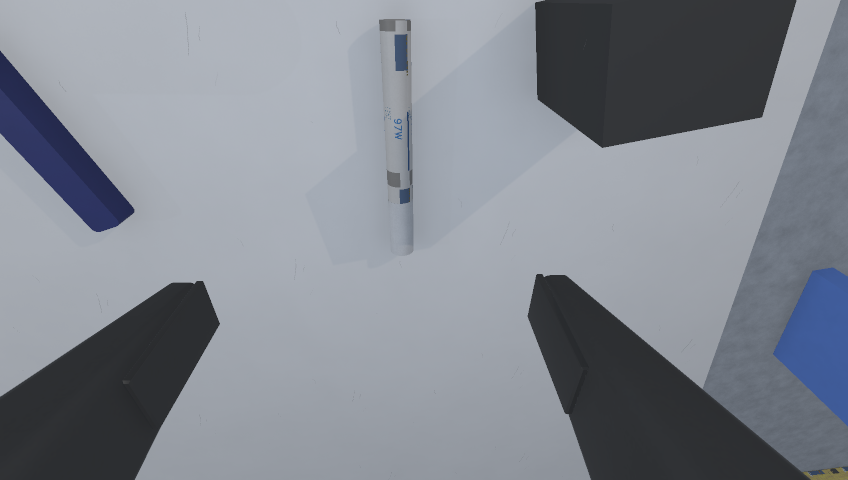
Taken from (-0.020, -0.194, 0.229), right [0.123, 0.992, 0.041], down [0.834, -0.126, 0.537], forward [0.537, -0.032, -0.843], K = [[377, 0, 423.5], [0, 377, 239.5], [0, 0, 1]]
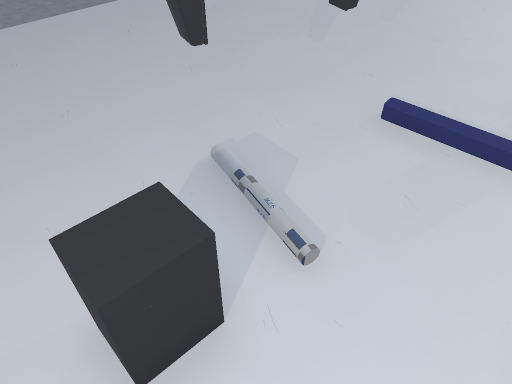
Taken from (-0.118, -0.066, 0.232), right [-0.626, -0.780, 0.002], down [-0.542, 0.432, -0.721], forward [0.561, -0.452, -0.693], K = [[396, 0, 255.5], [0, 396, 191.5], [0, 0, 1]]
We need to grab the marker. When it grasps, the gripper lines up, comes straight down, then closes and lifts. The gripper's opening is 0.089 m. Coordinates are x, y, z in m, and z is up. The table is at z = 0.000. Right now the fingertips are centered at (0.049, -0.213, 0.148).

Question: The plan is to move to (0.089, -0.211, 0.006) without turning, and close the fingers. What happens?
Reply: It's held firmly, and lifts cleanly.

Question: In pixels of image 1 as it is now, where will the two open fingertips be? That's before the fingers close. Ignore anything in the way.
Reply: (336, 199) and (472, 198)

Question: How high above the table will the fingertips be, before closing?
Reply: 0.006 m

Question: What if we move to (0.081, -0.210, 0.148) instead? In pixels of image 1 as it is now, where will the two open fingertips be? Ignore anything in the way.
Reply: (265, 374) and (539, 366)

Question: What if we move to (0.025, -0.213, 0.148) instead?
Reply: (168, 225) and (534, 220)

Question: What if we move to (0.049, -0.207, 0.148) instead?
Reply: (236, 299) and (555, 292)

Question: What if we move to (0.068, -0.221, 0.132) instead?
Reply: (234, 313) and (494, 307)
